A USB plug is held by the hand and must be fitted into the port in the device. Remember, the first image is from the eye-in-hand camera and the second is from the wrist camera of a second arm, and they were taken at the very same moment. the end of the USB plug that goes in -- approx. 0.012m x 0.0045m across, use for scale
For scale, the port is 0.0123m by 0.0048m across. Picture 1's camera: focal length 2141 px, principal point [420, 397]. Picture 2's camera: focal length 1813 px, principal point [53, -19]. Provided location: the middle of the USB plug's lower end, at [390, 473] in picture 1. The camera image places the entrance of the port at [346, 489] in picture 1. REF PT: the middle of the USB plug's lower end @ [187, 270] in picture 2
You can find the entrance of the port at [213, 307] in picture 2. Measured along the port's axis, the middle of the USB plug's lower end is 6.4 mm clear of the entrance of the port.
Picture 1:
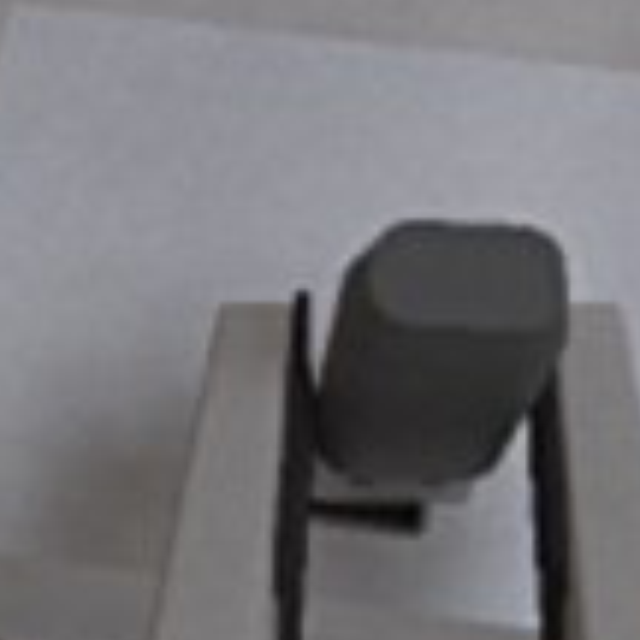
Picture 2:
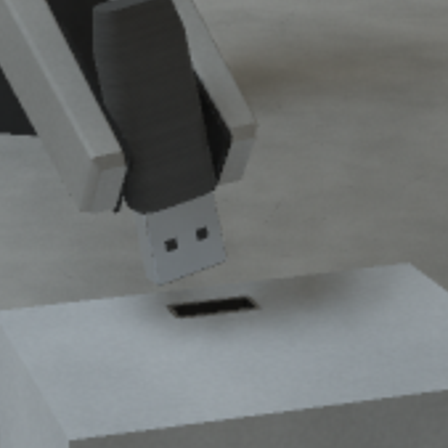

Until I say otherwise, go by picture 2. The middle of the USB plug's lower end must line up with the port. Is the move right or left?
right

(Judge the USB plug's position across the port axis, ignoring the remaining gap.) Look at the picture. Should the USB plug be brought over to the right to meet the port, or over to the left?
right
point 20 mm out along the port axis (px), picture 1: [319, 409]
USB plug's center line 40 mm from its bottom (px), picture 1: [461, 294]

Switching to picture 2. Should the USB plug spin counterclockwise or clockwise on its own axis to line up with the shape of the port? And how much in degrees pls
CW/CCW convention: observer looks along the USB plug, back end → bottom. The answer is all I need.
clockwise, 9.0 degrees

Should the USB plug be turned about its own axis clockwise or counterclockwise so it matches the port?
clockwise
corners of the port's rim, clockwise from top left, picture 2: [170, 306], [246, 297], [256, 307], [179, 317]
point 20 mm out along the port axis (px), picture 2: [211, 181]
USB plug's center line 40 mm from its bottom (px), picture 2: [135, 21]
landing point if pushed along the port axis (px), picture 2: [188, 310]

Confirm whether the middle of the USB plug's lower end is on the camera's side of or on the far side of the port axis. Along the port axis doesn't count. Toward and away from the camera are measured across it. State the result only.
camera's side

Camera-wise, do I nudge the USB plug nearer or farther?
farther

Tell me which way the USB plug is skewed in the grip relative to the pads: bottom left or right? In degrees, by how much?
right, 6.8 degrees
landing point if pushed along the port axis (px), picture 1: [396, 497]

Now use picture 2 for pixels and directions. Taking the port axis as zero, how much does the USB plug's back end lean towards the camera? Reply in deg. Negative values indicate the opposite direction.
3.3

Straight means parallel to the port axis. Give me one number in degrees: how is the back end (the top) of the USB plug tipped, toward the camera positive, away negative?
+3.3°
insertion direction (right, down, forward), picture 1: [0.06, 0.33, 0.94]

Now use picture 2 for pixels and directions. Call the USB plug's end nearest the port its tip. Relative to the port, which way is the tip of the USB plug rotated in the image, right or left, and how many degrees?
Right, 9.9 degrees
